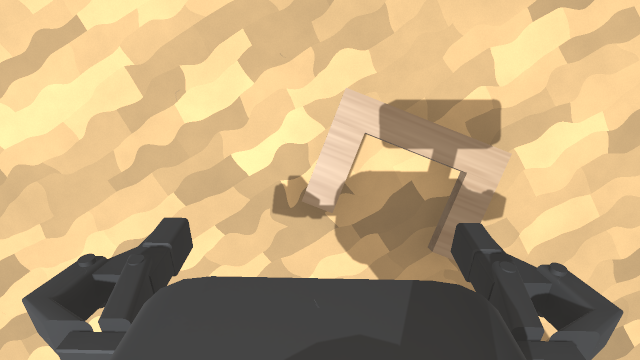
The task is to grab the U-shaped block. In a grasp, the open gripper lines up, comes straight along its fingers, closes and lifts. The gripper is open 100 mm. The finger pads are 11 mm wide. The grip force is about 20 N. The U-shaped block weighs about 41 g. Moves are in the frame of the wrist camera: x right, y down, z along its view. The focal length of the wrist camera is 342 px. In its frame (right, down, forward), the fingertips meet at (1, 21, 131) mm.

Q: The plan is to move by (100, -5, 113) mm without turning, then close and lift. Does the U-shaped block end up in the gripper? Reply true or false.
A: false
